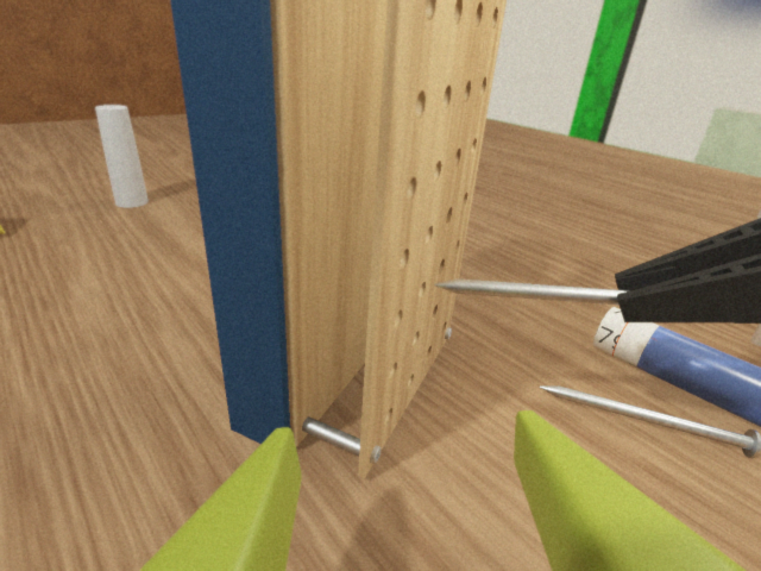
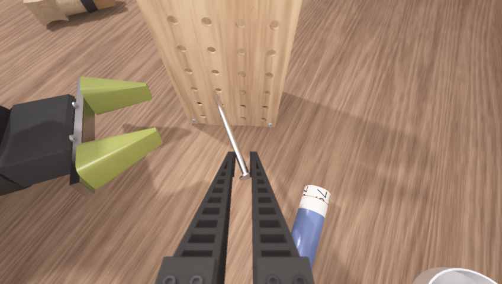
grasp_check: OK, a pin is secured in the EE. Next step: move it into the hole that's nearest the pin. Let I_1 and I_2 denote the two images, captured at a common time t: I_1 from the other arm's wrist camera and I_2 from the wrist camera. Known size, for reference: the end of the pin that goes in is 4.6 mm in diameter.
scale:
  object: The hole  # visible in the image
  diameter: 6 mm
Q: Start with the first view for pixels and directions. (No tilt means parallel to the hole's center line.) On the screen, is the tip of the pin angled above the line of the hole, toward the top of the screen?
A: No
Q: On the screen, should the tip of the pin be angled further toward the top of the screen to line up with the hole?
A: Yes
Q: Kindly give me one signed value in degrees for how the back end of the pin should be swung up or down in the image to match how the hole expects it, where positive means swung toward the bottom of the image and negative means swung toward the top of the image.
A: +12°
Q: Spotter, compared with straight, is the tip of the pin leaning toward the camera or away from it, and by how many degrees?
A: Toward the camera, 21°
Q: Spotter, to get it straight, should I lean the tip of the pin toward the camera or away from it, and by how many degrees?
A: Away from the camera, 21°
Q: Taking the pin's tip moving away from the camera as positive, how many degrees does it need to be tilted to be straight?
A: 21°
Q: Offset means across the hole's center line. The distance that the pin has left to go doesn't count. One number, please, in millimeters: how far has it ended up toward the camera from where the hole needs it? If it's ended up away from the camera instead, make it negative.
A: +4 mm
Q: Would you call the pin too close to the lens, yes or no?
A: Yes
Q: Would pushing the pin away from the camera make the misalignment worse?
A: No
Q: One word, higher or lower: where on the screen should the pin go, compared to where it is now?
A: lower
